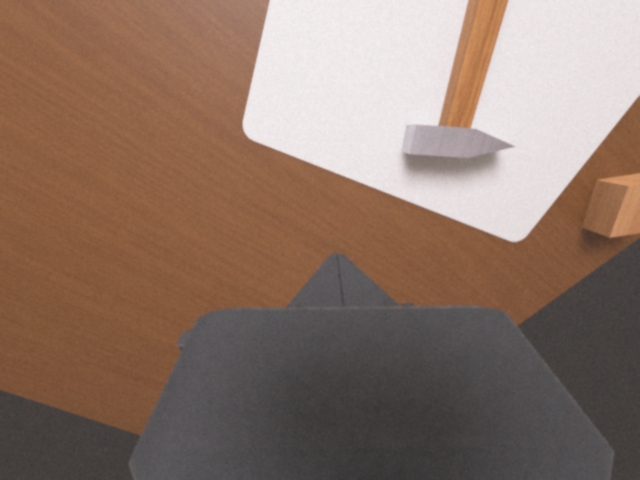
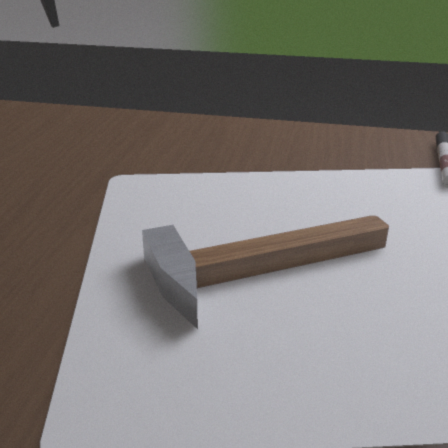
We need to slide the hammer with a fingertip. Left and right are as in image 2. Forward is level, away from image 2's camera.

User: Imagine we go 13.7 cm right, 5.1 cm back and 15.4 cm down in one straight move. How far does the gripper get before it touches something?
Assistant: All the way
